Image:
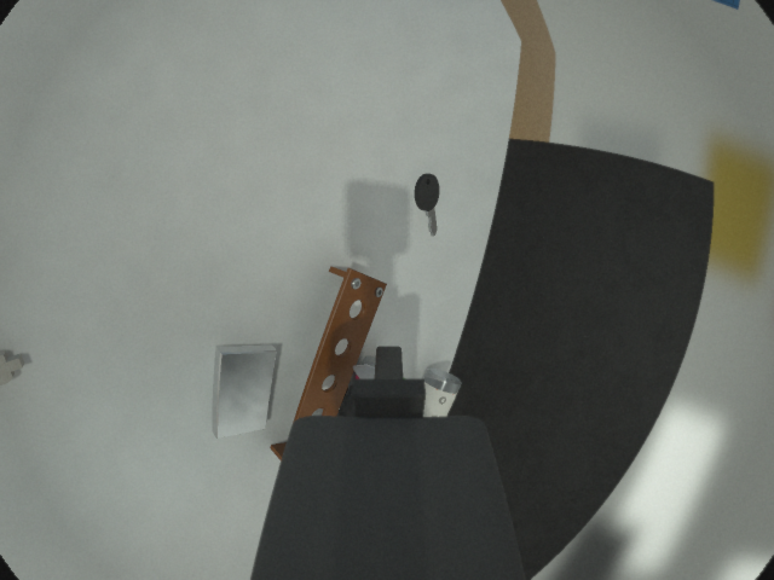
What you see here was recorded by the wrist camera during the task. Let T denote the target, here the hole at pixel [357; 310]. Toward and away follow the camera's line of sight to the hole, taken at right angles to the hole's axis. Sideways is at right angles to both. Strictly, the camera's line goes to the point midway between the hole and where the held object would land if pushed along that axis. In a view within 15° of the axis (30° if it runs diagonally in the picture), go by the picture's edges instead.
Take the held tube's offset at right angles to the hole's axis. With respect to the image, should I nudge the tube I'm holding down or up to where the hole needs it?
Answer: up

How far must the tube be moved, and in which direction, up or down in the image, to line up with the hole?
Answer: 25.7 mm up

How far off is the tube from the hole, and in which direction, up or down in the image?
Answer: 25.7 mm down

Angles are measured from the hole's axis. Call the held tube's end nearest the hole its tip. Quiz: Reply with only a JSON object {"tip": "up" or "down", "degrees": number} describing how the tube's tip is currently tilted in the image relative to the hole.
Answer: {"tip": "down", "degrees": 6}

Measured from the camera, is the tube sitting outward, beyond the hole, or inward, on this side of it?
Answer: Outward
